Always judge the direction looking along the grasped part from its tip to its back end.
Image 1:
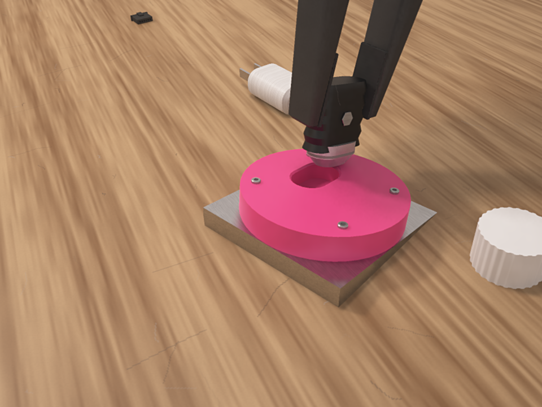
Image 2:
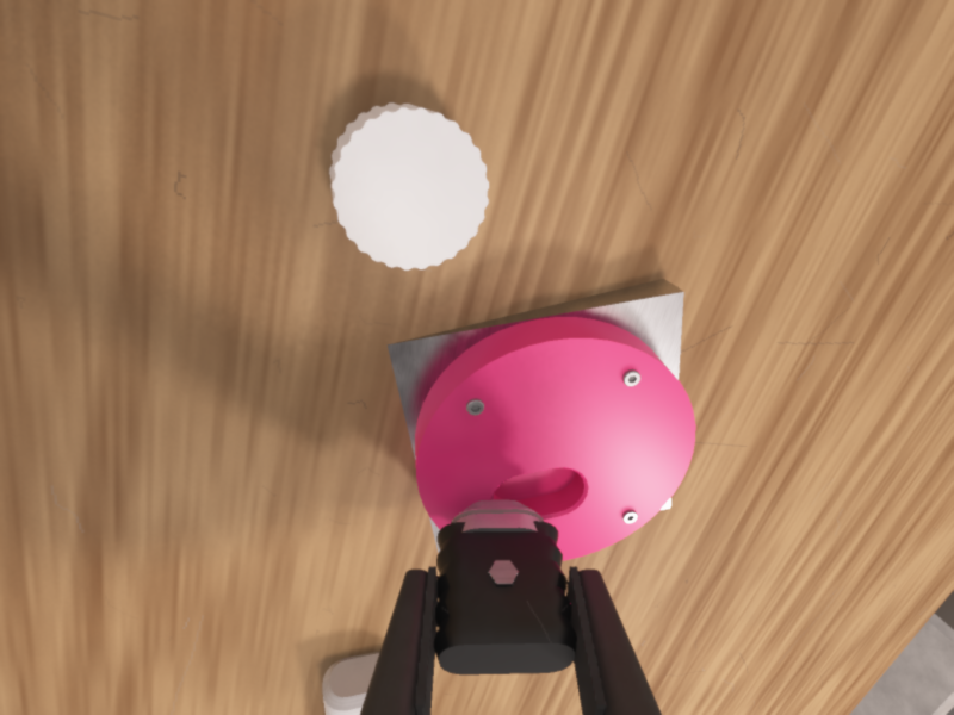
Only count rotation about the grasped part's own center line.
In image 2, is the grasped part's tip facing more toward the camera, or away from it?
away
